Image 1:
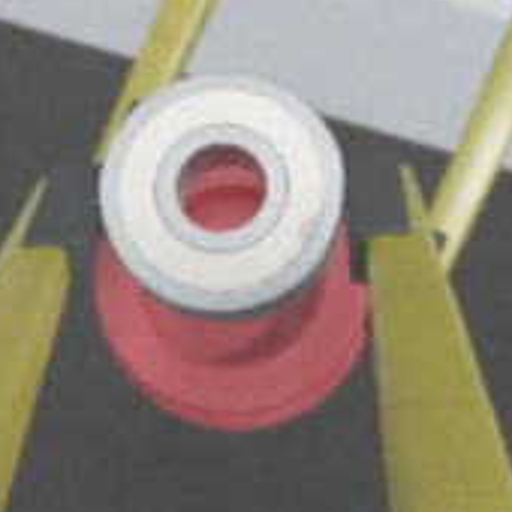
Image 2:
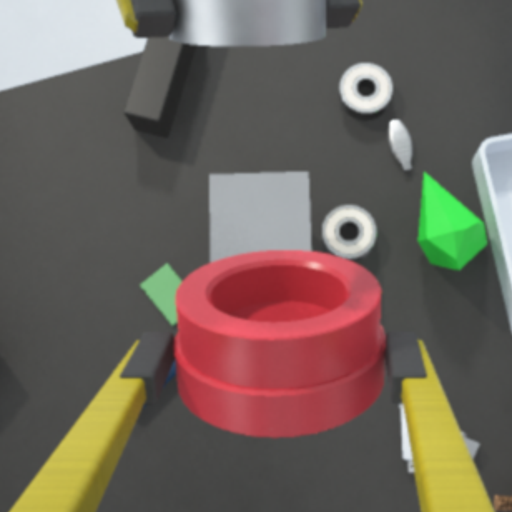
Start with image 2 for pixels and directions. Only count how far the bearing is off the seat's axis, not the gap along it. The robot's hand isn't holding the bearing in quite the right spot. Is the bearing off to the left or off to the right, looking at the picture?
It's off to the left.

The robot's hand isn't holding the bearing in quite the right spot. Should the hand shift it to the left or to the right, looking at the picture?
It should shift it to the right.

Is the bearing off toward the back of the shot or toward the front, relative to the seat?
Toward the back

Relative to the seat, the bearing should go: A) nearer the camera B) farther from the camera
A
